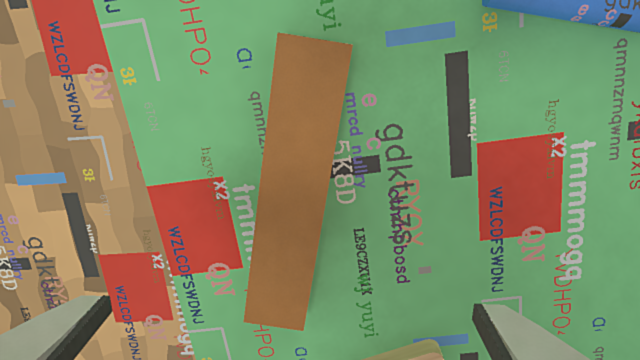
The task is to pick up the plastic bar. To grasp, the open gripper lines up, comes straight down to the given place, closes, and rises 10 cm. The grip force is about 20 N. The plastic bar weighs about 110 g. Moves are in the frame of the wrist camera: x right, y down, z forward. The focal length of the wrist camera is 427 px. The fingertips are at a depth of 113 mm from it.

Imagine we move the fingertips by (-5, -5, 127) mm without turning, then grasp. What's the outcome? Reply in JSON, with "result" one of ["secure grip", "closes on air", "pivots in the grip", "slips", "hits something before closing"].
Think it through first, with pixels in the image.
Open fingertips: (211, 228) and (381, 231)
Their height above the table: 6 mm
Way in: clear.
The fingers overlap it by 17 mm from their tips.
Width at the pads: 34 mm
Once gripped, the pads press on it about 5° from head-on.
Weight: about 110 g
Center of mass: (293, 191), 26 mm horizontally from the middle of where it's gripped
The pads can hold that.
Answer: {"result": "secure grip"}
